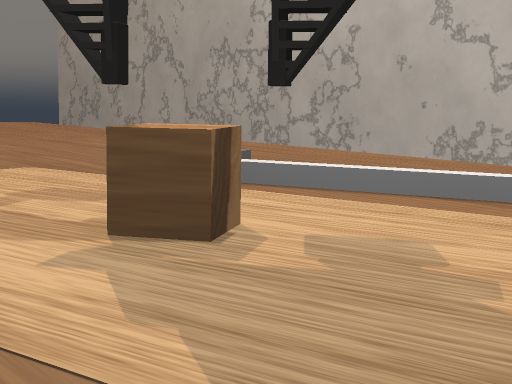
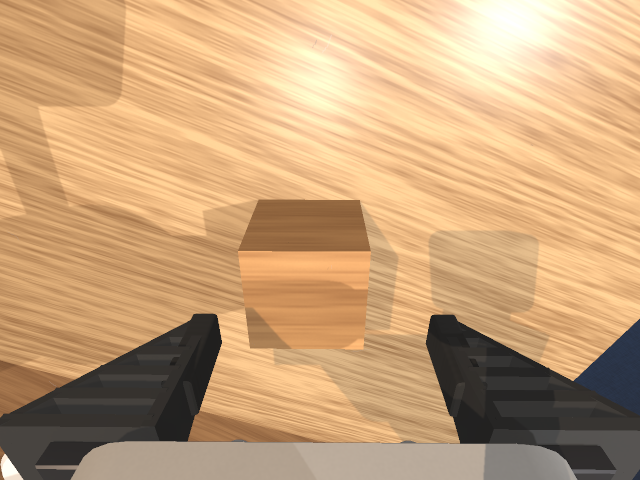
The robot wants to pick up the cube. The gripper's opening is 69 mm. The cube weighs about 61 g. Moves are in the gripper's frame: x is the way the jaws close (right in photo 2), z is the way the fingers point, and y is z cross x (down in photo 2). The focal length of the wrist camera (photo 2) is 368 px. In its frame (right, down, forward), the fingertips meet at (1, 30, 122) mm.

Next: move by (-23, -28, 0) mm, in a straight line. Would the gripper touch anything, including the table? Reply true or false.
false
